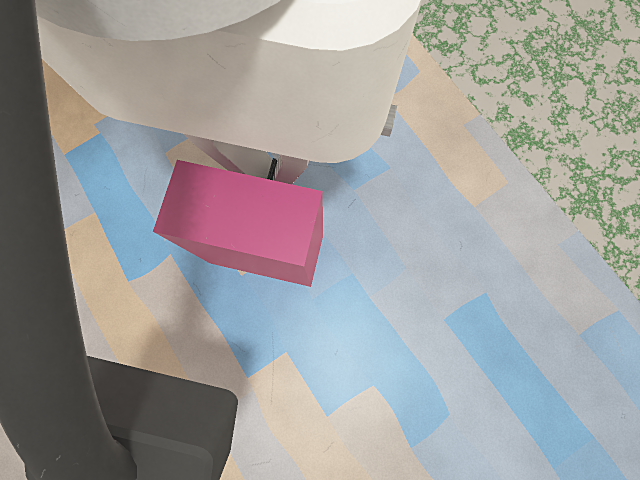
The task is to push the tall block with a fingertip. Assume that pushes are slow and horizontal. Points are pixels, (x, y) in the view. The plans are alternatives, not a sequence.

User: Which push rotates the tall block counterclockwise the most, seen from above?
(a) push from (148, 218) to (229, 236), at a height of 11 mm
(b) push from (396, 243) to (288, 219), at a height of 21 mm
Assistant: (b)
